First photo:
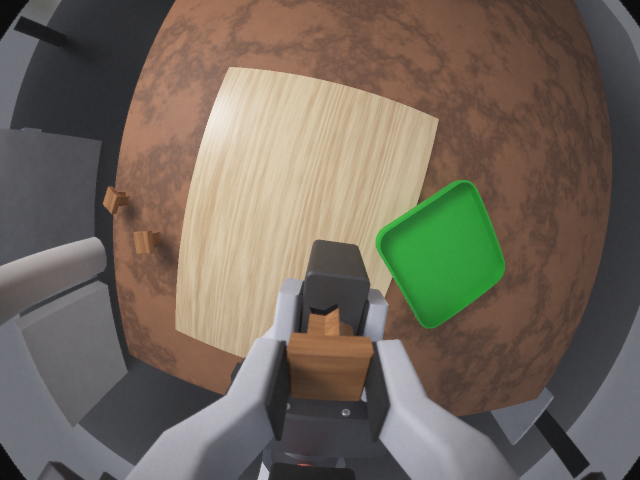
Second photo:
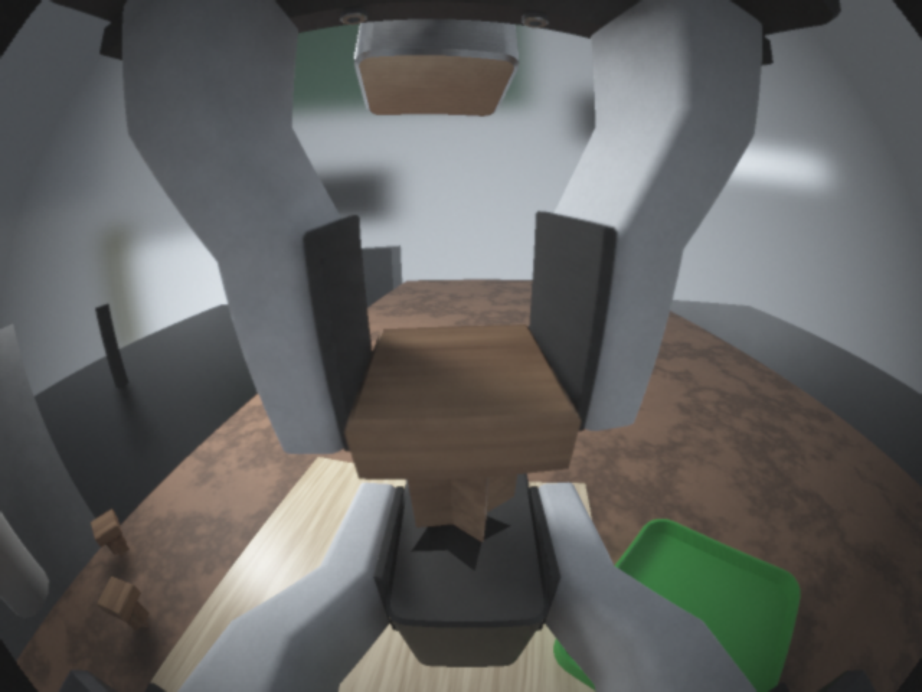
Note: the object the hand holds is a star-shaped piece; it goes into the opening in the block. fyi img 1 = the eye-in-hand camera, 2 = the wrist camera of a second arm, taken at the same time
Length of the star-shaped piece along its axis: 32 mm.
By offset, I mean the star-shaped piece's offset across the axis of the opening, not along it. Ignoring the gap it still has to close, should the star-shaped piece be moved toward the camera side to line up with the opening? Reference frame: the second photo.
Yes

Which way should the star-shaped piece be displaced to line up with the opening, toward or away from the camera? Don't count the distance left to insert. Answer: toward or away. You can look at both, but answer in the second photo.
toward

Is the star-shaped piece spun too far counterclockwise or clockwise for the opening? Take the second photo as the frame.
Counterclockwise

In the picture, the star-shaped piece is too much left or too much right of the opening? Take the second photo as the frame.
Too much right

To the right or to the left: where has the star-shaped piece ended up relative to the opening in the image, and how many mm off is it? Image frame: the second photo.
To the right, 1 mm

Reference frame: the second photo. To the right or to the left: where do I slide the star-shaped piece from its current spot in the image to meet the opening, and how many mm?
To the left, 1 mm
